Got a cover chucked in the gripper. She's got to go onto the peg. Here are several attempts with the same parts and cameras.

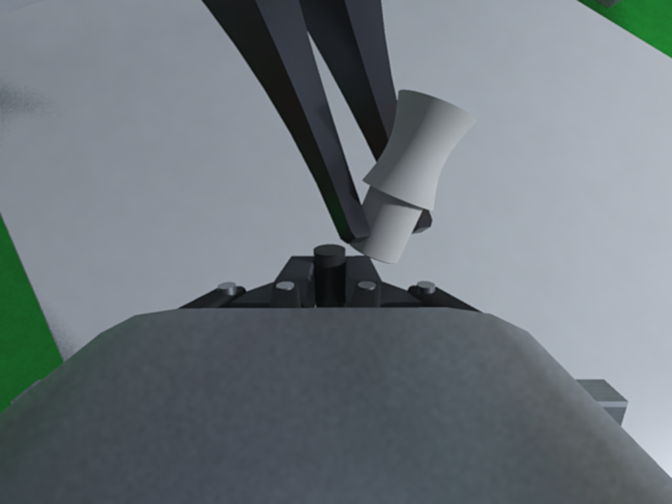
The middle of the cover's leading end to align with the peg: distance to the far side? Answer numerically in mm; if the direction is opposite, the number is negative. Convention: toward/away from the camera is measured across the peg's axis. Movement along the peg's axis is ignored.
17

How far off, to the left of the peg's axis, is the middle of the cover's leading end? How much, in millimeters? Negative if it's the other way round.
-13
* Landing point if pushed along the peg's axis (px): (371, 269)

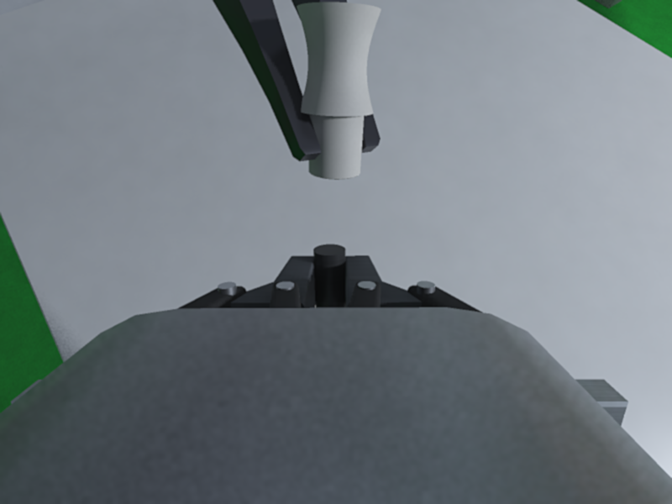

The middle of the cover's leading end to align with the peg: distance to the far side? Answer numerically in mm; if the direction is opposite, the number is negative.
3

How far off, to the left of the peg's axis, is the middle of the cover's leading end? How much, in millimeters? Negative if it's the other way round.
-2
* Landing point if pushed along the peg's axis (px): (335, 252)

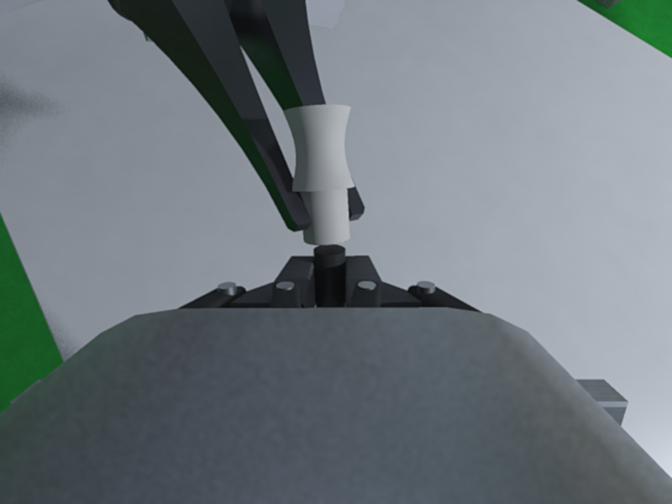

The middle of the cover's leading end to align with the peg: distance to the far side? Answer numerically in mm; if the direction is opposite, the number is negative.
-1

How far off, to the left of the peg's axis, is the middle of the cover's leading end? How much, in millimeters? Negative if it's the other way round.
1
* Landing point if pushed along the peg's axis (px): (326, 248)

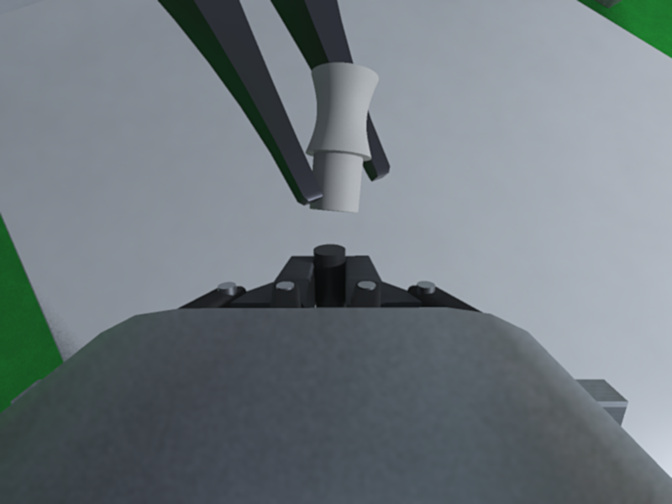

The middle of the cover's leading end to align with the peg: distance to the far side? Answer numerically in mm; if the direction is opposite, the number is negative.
1

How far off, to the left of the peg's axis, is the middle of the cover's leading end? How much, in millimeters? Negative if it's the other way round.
-2
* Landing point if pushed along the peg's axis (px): (334, 250)

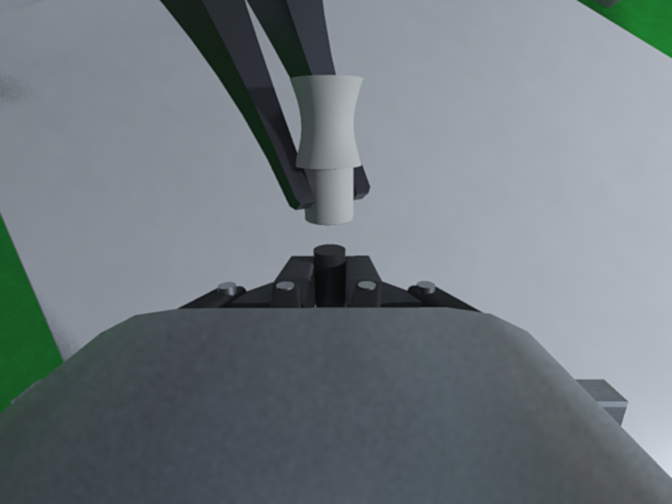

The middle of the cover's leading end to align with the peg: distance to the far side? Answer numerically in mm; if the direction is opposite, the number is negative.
0

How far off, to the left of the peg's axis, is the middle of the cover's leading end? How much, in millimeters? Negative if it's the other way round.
0
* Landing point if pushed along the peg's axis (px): (329, 249)

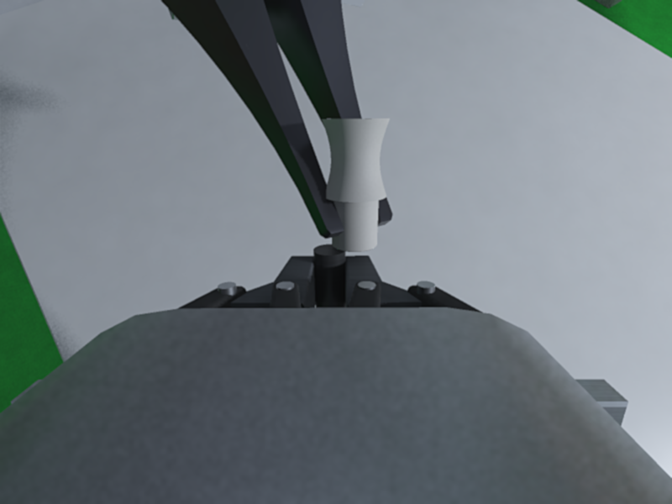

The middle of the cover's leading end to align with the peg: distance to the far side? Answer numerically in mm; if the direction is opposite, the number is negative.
-5

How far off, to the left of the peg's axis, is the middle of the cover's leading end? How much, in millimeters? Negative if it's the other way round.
-9
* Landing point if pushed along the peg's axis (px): (354, 244)

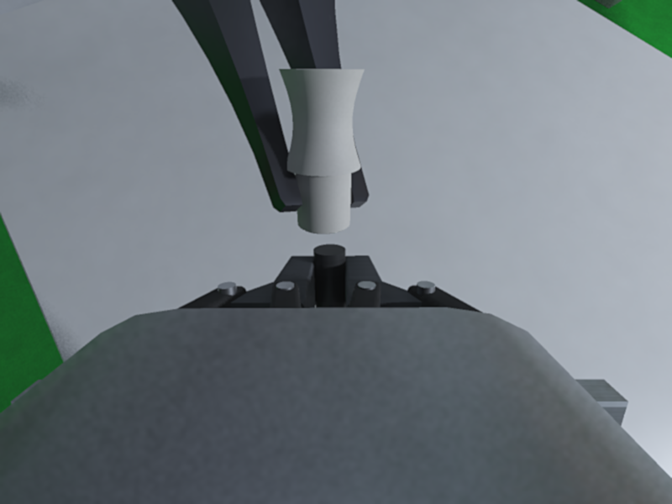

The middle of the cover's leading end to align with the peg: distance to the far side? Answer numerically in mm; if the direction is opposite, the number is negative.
9

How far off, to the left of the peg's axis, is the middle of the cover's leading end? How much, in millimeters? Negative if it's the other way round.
2
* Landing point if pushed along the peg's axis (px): (324, 260)

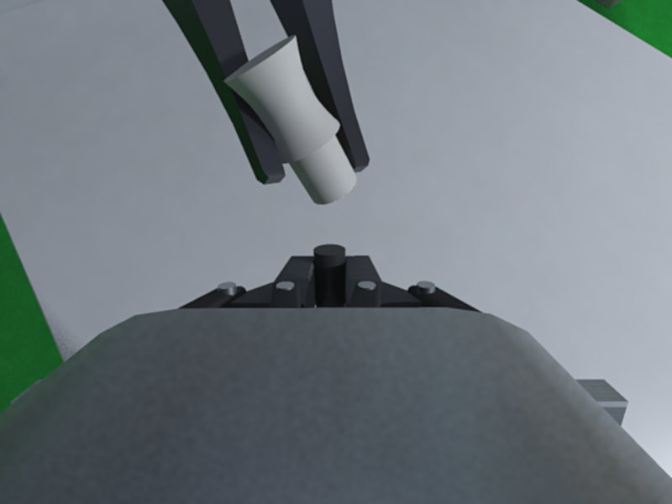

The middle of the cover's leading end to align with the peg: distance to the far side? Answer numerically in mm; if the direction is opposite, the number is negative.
1

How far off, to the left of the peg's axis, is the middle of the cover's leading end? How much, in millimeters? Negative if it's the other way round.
-2
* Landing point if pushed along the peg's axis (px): (335, 249)
